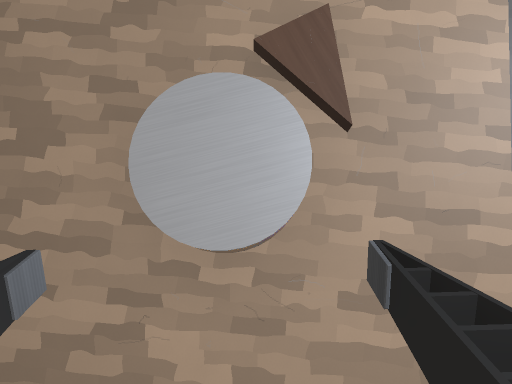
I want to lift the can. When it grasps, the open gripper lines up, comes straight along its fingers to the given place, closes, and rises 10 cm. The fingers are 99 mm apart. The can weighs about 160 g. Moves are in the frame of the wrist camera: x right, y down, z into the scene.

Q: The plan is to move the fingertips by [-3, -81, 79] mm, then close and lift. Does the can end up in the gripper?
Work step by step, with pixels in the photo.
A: Open fingertips: [118, 76] and [319, 70]
Their height above the table: 30 mm
Way in: clear.
The fingers overlap it by 9 mm from their tips.
They meet a corner or a slope.
That's too steep for friction to hold.
Answer: No

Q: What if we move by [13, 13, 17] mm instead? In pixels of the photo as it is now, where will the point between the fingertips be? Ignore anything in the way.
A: [249, 293]

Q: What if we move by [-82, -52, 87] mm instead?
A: [66, 135]
